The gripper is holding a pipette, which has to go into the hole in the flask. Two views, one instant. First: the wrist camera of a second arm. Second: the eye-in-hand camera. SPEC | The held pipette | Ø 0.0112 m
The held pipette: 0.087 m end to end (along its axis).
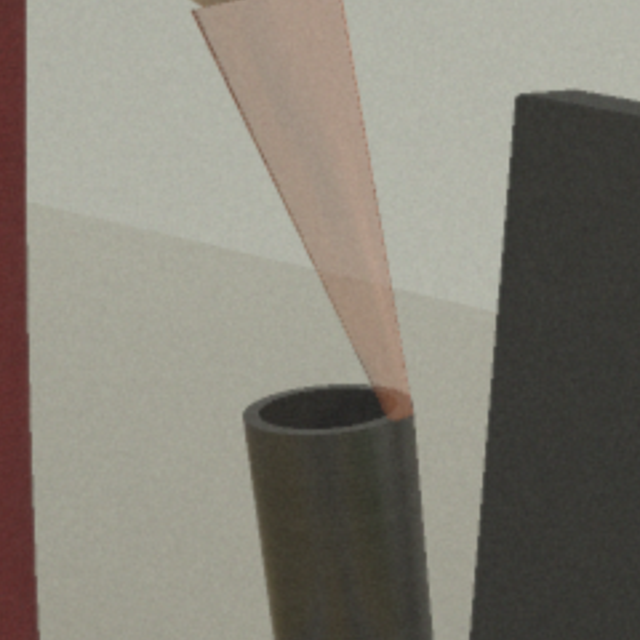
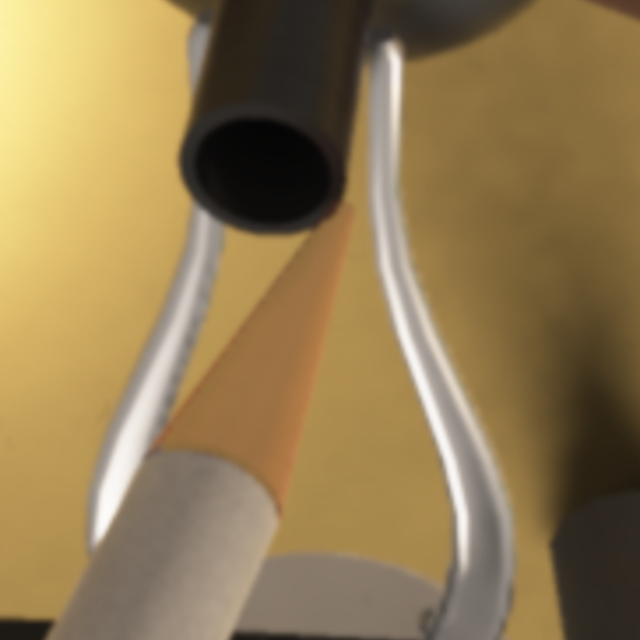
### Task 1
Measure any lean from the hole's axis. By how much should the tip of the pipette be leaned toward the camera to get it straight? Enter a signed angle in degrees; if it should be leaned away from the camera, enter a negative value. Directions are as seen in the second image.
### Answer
-3.9°

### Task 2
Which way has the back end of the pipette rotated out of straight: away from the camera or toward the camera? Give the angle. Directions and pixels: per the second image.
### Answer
Away from the camera, 3.9°

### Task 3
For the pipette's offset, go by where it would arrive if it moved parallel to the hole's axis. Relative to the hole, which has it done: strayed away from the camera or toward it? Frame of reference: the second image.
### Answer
away

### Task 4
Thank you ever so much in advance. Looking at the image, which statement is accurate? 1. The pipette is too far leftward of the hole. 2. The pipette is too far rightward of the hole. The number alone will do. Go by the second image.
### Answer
2

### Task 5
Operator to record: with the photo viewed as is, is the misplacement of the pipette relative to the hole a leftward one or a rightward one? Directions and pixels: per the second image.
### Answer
Rightward

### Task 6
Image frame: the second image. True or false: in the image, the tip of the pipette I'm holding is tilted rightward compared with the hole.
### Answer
True
